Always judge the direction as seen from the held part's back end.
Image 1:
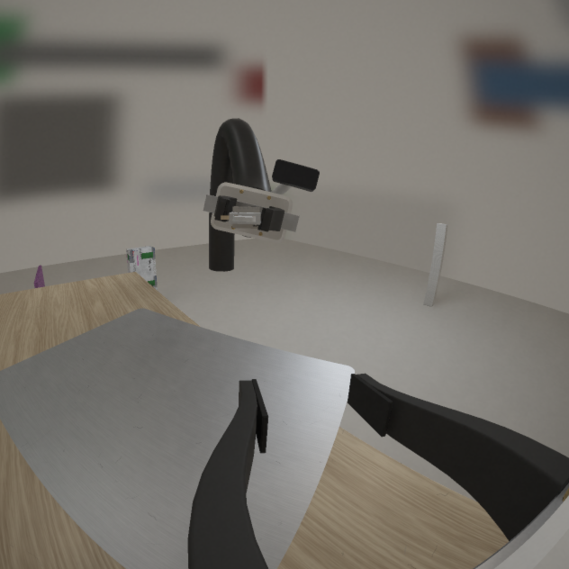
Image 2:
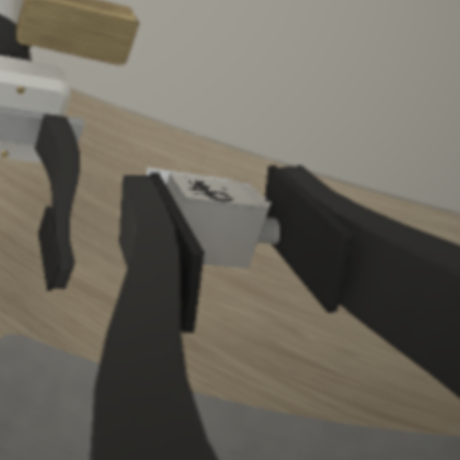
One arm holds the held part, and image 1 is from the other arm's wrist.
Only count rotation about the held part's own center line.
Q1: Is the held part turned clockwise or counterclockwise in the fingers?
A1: Clockwise

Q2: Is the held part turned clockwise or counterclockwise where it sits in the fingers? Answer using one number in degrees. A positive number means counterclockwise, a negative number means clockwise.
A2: -11

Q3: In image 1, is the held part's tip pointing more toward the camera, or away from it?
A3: Toward
